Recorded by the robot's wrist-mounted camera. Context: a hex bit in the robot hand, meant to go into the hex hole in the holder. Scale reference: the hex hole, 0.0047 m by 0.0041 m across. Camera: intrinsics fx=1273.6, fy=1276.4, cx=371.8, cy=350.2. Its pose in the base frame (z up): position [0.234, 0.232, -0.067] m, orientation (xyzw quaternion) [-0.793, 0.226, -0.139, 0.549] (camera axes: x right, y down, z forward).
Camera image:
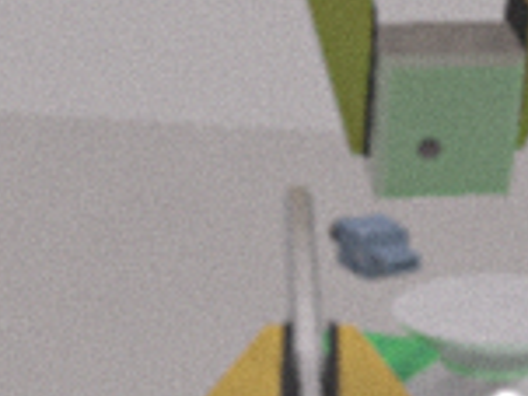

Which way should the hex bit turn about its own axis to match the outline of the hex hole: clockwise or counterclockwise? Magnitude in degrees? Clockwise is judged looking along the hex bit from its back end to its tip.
Unclear from this view: probably between 25 degrees clockwise and 11 degrees counterclockwise. A closer look or another angle would help.
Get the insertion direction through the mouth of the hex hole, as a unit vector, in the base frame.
[0.37, 0.89, 0.25]
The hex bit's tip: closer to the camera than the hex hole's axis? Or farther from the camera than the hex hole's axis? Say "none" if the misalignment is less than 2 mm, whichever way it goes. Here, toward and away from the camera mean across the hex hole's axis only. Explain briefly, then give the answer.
Tip at [297, 194], hex hole at [429, 148]
Gap along the axis ≈ 27.3 mm
Pushed straight in, it lands at [281, 114]
Its miss has a component of 77.9 px closer to the camera
Scale that way ≈ 5.48 px/mm
Offset = 77.9 / 5.48 = 14.2 mm
Final answer: Closer
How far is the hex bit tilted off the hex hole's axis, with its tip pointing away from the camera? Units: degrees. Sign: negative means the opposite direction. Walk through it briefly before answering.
If it were straight, the hex bit would be seen about 29° from end-on
It's seen about 42° from end-on
Its back end leans 42 - 29 = 13° farther from the camera, so its tip points closer to the camera
Final answer: -13
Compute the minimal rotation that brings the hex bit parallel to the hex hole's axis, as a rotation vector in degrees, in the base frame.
[-13, 5, 3]
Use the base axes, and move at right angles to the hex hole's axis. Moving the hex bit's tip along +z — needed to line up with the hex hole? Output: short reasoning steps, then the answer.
Move right ≈ 21.7 mm, along [0.86, -0.43, 0.26]
Move farther from the camera ≈ 14.2 mm, along [0.34, 0.12, -0.93]
z: 21.7 × 0.26 + 14.2 × -0.93 = -7.6 mm
Final answer: No
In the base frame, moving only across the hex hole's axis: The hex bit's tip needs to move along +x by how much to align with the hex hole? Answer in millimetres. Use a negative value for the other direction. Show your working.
Move right ≈ 21.7 mm, along [0.86, -0.43, 0.26]
Move farther from the camera ≈ 14.2 mm, along [0.34, 0.12, -0.93]
x: 21.7 × 0.86 + 14.2 × 0.34 = 23.5 mm
Final answer: 23.5
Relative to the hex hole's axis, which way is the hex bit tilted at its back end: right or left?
Left
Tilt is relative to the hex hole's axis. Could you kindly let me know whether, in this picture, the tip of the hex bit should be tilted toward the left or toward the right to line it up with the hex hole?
The tip should be tilted toward the left.
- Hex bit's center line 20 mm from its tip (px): [303, 295]
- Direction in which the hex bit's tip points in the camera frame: [-0.08, -0.76, 0.65]
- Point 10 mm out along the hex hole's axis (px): [440, 176]
